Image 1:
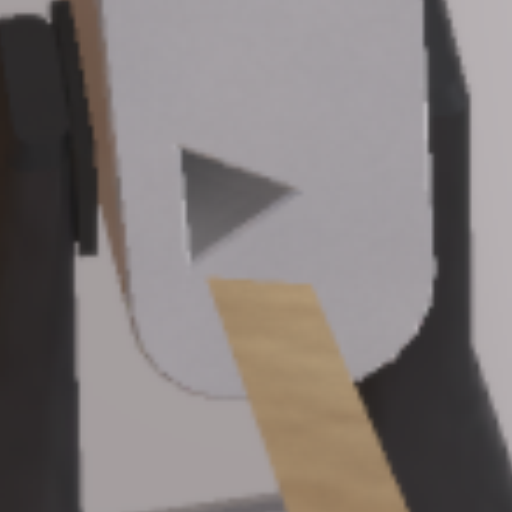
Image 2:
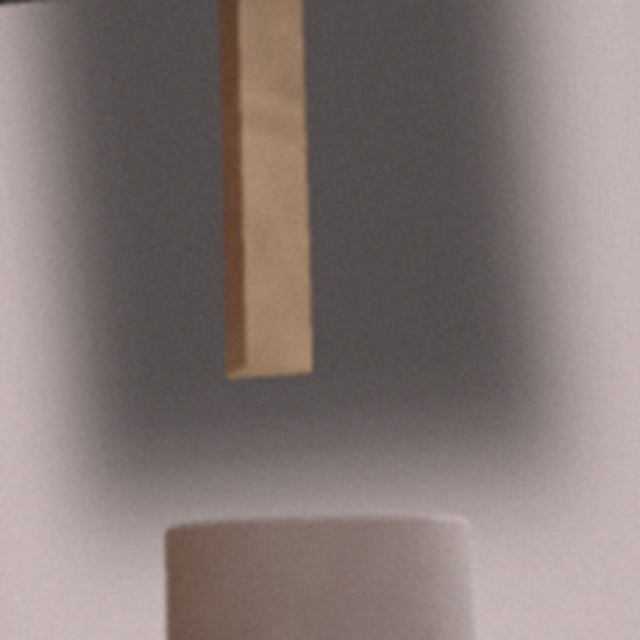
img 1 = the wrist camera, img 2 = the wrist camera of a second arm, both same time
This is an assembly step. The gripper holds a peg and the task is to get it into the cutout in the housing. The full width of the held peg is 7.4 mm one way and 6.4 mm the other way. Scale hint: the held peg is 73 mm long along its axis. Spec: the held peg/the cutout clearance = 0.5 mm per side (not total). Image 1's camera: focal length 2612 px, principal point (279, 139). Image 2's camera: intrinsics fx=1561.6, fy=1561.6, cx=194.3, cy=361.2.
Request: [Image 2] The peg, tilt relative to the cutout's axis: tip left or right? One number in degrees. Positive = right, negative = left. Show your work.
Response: Tip at (261, 371)
30 mm back along its center line: (253, 19)
If it were straight, that would be at (250, 19)
The difference has a component of 2.6 px right
At about 11.92 px/mm, that's 2.6 / 11.92 = 0.2 mm
Its rear end leans asin(0.2 / 30) = 0° that way
Answer: 0

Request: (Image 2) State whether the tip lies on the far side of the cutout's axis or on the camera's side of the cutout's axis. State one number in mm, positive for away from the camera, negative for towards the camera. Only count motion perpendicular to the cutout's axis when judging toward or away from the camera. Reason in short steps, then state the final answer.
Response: Image 2: tip at (261, 371), cutout at (267, 531)
Image 1: tip at (253, 307), cutout at (222, 202)
Let g be the gap along the axis, d the offset away from image 2's camera, and s the offset to the right in image 2
s ≈ -0.1 mm
In image 2 it looks 12.8 mm out along the axis: 1.0 g - 0.06 d = 12.8
In image 1 it looks 7.4 mm out along the axis: 0.46 g - 0.87 d + 0.18 s = 7.4
Solving: g = 12.7 mm, d = -1.8 mm
Answer: -1.8

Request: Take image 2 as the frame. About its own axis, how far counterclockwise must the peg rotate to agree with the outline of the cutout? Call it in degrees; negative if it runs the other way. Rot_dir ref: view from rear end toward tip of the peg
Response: -16
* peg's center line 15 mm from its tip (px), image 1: (294, 417)
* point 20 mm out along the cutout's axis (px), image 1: (270, 334)
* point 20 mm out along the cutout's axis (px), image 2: (259, 288)
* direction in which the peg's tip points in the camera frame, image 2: [0.02, 0.98, -0.17]
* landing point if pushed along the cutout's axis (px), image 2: (266, 530)
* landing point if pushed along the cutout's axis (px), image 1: (224, 224)
